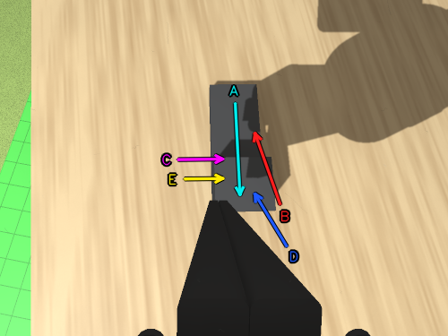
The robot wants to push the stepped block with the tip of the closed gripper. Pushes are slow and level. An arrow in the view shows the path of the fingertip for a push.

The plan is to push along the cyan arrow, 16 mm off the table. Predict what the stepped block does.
It slides along with almost no turn.
